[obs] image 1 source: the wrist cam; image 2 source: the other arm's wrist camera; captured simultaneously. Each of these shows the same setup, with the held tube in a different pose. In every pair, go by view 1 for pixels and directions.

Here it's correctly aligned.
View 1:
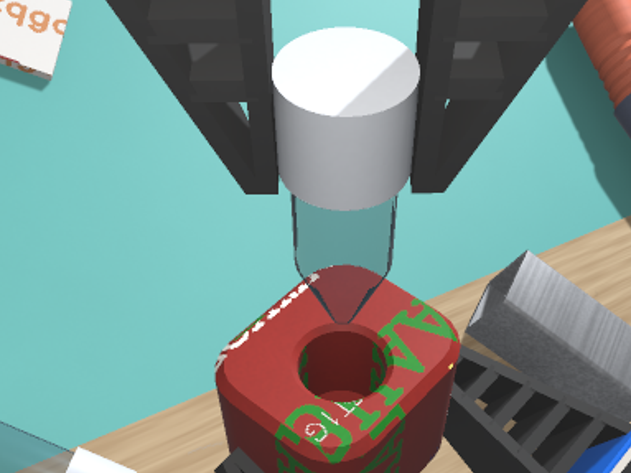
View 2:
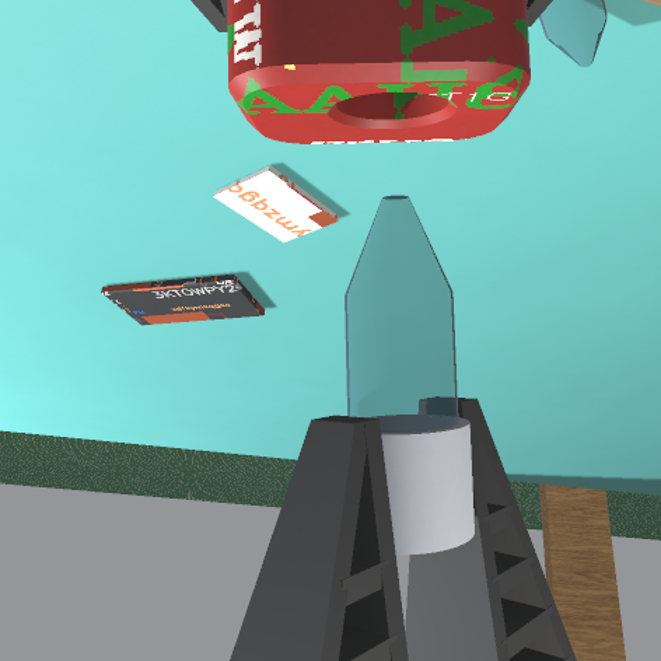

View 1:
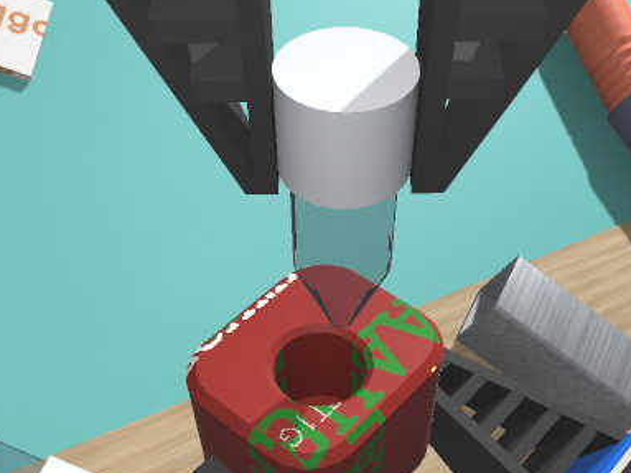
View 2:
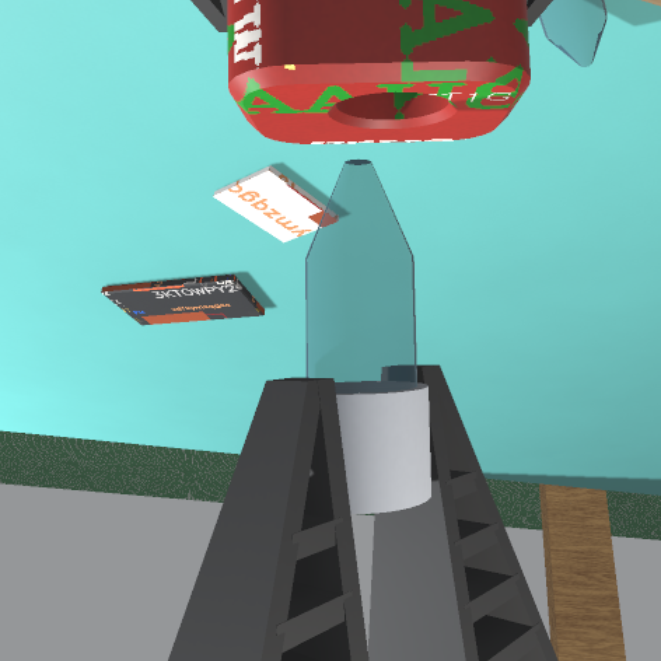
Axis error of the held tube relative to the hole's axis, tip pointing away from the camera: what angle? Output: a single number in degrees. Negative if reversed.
-0.4

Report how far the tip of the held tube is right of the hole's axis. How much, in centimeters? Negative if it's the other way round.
0.33

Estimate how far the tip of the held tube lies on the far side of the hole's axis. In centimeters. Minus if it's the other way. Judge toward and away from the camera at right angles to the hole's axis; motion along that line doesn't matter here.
0.32

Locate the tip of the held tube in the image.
(341, 319)

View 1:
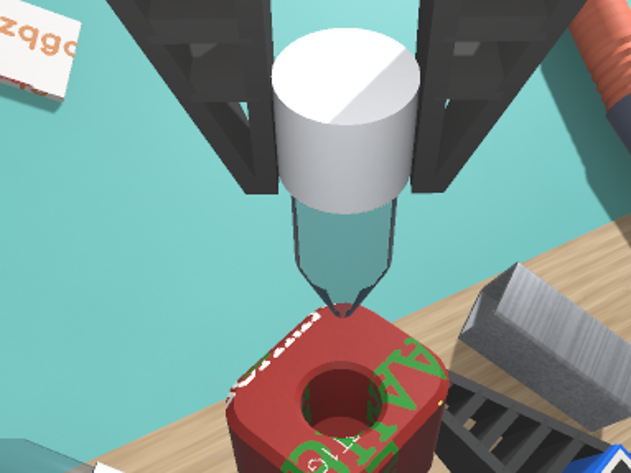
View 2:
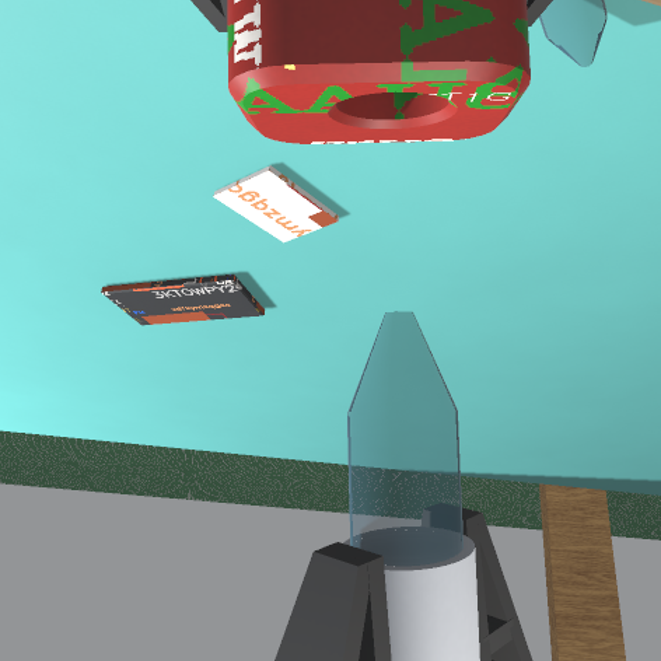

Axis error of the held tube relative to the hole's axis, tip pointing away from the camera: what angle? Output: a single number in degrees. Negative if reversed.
0.0

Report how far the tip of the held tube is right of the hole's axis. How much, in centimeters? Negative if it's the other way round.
0.00

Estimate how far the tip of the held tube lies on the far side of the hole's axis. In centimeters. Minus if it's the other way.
0.00

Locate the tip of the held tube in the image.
(342, 309)

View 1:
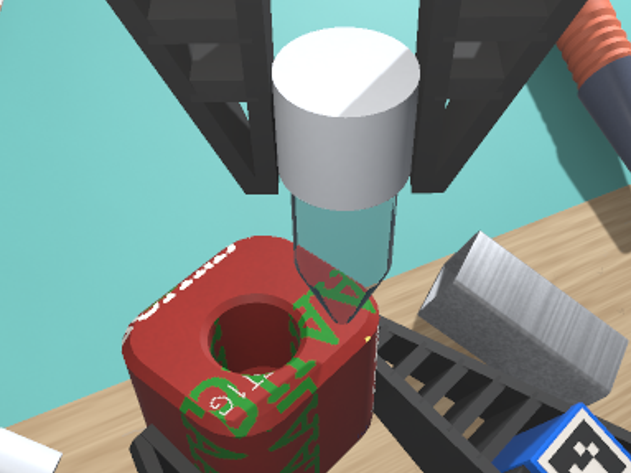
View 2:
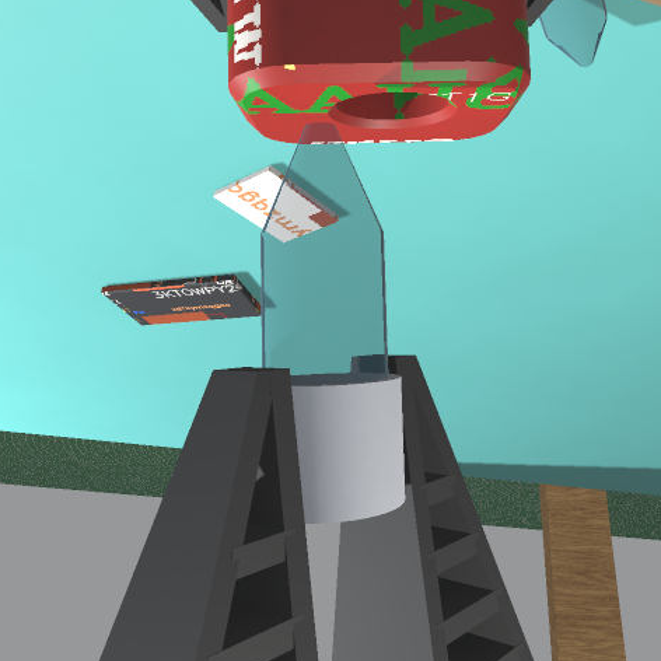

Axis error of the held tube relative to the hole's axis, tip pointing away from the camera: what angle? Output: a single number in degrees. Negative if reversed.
0.1

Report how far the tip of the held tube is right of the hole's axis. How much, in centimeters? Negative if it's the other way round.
1.34

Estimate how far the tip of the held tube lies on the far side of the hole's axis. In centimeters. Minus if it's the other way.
-0.12

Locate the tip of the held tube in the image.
(342, 315)

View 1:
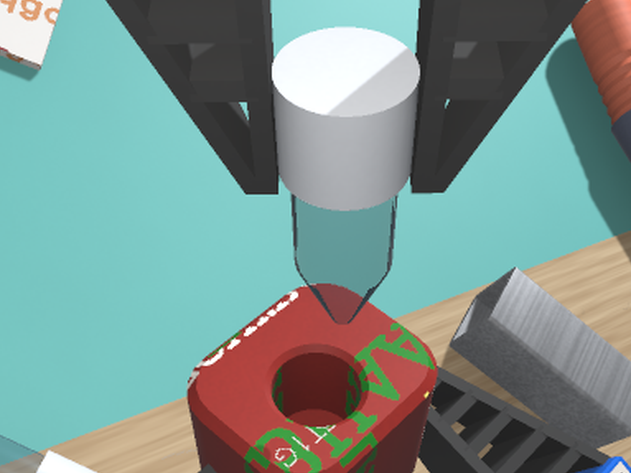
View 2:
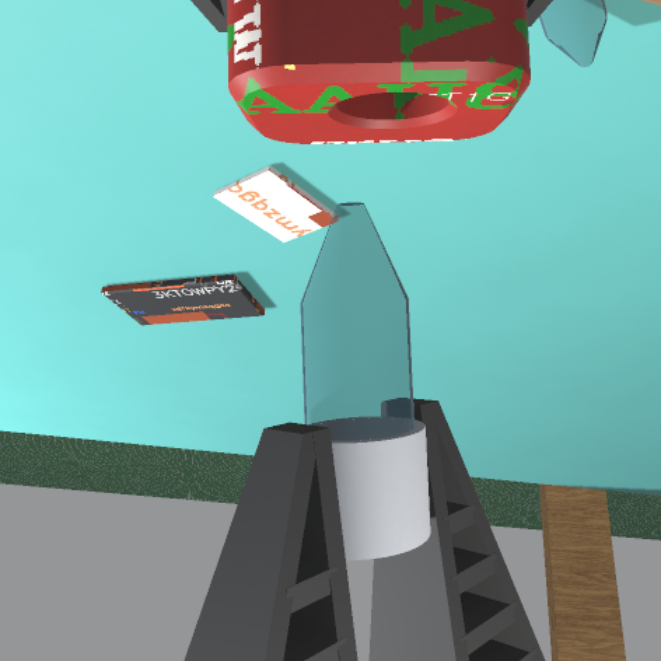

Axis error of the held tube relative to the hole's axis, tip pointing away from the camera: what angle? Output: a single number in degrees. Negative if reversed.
-0.9

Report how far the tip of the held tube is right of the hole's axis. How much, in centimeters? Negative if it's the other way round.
0.34

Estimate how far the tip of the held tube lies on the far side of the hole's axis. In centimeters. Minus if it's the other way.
0.45

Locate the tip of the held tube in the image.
(342, 316)

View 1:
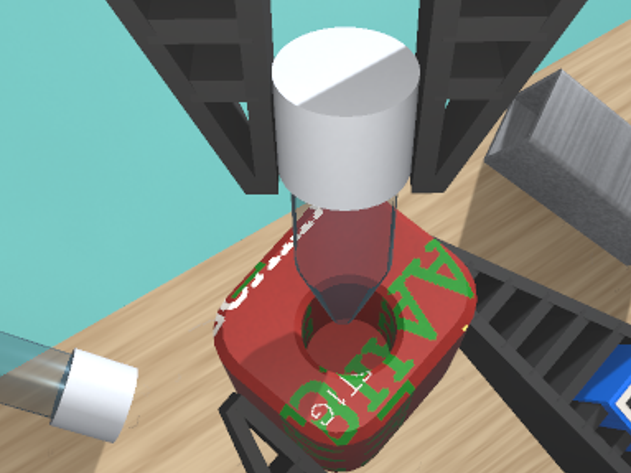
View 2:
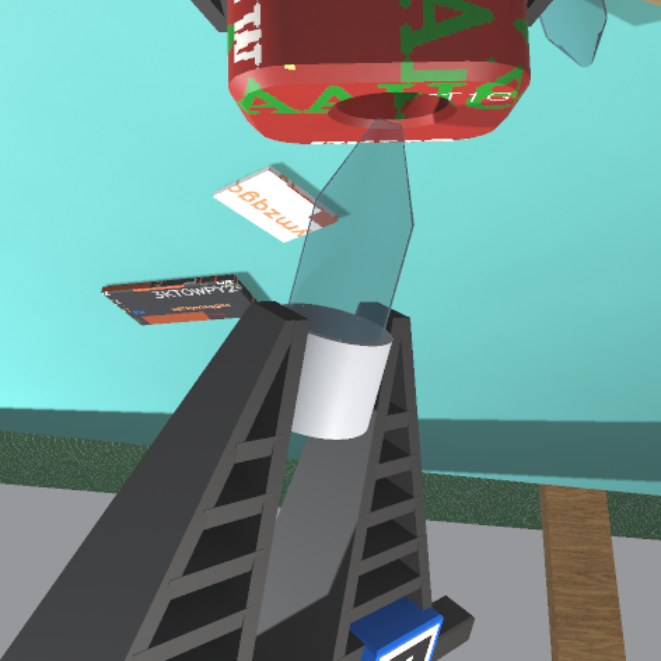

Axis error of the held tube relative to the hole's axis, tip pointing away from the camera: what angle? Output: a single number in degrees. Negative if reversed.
-21.9

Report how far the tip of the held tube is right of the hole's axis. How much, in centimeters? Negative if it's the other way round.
-0.10

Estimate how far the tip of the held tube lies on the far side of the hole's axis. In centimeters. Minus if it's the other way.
0.13

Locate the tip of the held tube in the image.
(342, 316)
